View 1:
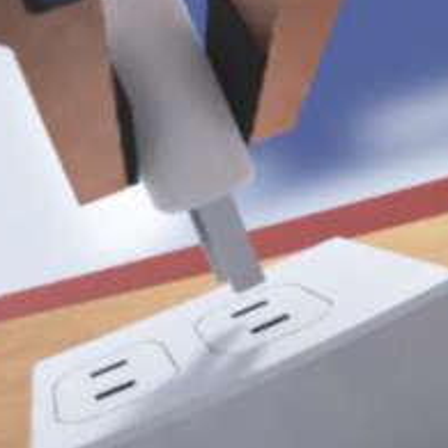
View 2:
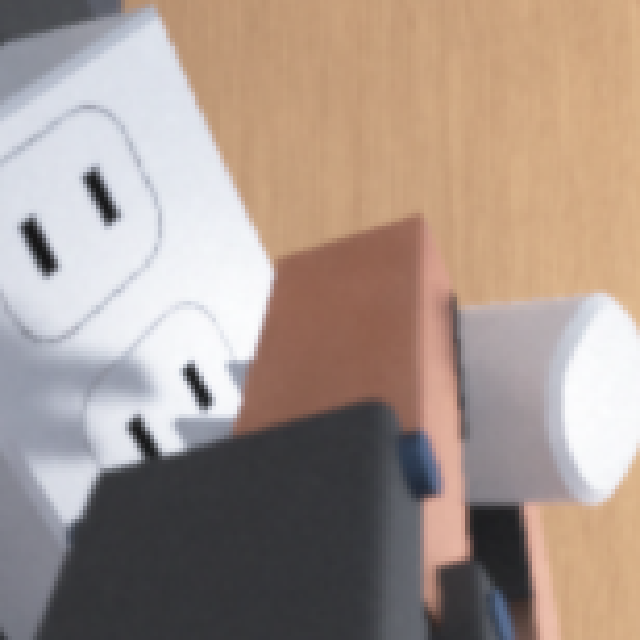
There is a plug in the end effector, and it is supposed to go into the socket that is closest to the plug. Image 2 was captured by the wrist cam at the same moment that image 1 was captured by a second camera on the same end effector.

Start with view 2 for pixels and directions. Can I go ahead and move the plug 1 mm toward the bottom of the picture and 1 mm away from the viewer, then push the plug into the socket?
No. Swing the plug's back end 3° toward the bottom of the picture, pivoting on its tip. Then make that move, and push it straight in.
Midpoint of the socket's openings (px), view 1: [259, 316]
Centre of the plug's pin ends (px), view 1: [241, 282]
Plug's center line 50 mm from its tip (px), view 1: [139, 42]
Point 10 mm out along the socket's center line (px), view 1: [243, 270]
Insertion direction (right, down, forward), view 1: [0.35, 0.92, 0.17]
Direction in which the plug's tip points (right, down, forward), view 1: [0.39, 0.91, 0.14]
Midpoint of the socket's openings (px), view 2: [172, 413]
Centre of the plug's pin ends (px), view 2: [208, 409]
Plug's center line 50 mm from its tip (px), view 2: [532, 401]
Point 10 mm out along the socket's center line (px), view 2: [222, 417]
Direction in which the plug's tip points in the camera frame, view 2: [-0.85, 0.18, 0.50]
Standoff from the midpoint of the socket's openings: 8 mm
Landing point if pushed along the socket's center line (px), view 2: [169, 406]
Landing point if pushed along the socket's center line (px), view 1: [253, 318]
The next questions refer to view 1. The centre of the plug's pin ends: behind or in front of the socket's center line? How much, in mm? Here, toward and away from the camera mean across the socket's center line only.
0 mm
